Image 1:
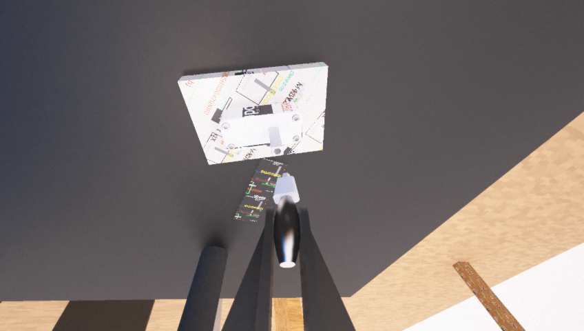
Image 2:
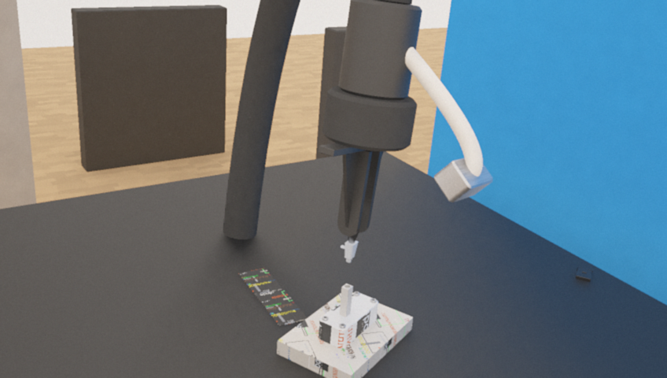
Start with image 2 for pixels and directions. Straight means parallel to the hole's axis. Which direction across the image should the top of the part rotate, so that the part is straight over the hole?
Left
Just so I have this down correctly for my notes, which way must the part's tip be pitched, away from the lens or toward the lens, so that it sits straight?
Away
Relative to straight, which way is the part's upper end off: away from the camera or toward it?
Its upper end is off away from the camera.
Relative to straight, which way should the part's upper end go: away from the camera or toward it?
Its upper end should go toward the camera.
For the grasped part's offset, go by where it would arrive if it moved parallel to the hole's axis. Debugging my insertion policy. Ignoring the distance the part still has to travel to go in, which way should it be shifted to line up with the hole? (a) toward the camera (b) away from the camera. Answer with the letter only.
b
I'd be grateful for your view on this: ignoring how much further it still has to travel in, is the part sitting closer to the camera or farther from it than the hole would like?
closer
